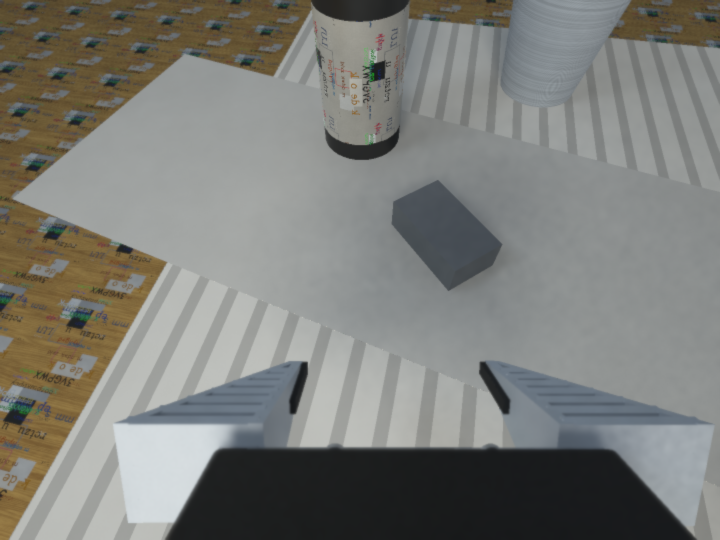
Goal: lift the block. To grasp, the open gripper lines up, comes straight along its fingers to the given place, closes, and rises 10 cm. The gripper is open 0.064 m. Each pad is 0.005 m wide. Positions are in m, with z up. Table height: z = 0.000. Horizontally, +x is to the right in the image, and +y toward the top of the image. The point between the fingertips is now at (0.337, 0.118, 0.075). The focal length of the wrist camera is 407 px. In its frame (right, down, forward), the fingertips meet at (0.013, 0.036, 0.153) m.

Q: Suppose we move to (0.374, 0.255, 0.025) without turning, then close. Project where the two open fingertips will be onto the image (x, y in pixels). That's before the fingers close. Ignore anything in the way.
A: (387, 191) and (484, 191)

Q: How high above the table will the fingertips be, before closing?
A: 0.025 m

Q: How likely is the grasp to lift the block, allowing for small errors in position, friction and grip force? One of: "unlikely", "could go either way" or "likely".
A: unlikely

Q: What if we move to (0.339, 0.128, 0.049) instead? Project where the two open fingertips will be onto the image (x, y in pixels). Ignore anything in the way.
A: (321, 364) and (467, 364)

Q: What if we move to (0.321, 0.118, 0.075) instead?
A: (264, 367) and (435, 367)

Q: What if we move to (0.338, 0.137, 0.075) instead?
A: (312, 321) and (473, 320)

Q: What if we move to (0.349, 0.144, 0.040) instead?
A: (345, 340) and (478, 340)

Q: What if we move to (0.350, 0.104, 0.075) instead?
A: (342, 405) and (522, 405)

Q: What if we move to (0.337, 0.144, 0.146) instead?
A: (281, 180) and (526, 178)

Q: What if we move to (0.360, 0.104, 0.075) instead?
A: (370, 405) and (551, 405)

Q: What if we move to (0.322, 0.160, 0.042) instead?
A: (292, 308) and (420, 307)
